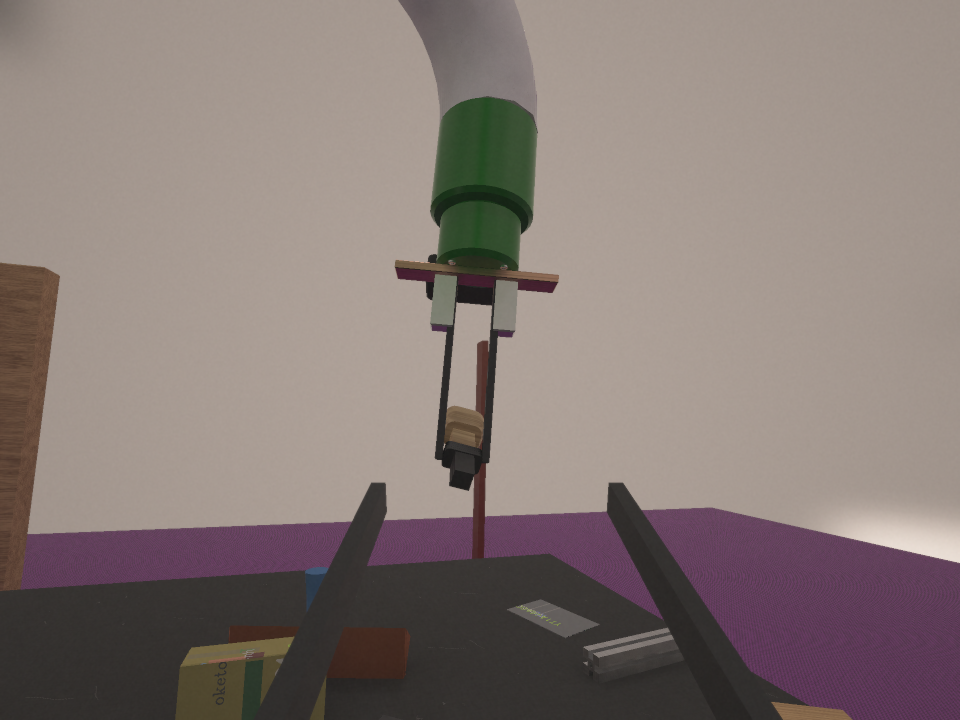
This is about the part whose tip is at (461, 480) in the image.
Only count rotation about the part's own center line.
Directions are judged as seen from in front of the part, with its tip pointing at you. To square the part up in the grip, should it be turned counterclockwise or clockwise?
counterclockwise
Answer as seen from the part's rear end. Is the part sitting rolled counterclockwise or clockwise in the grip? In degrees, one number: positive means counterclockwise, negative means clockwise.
+12
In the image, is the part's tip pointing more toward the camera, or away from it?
toward
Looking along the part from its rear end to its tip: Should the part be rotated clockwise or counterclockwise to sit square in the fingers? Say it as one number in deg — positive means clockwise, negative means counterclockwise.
+12
